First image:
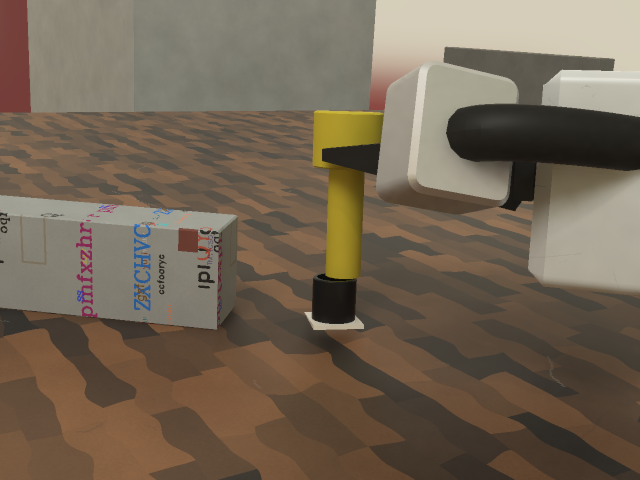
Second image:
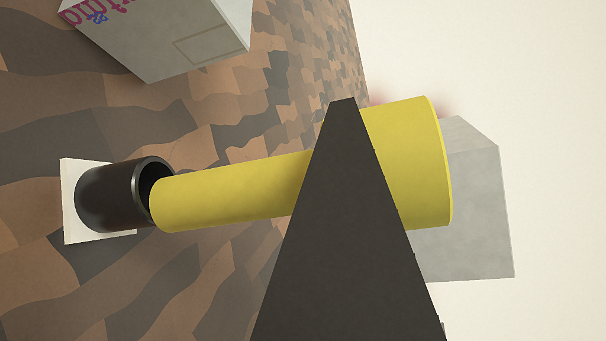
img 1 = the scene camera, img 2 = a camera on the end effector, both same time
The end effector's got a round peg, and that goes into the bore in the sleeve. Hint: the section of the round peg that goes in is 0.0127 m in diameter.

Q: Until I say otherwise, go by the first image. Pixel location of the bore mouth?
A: (334, 277)

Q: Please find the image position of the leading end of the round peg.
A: (342, 275)

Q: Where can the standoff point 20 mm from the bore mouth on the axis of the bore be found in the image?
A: (337, 221)

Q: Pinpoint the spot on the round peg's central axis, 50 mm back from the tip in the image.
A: (348, 135)

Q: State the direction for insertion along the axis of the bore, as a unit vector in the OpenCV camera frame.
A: [-0.04, 0.98, 0.17]

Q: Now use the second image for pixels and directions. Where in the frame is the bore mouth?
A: (159, 189)

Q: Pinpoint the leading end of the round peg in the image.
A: (168, 204)

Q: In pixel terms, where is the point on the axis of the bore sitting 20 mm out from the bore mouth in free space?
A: (241, 175)

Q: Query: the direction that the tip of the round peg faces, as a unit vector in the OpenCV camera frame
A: [-0.96, 0.17, 0.24]

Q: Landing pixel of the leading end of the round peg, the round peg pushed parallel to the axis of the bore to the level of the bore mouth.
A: (168, 204)

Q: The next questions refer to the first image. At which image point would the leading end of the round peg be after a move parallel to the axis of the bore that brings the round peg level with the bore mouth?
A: (342, 275)

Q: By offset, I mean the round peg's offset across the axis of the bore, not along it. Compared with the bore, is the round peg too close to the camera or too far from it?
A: Too far

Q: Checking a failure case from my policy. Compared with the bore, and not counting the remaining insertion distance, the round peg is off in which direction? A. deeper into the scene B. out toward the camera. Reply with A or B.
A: A
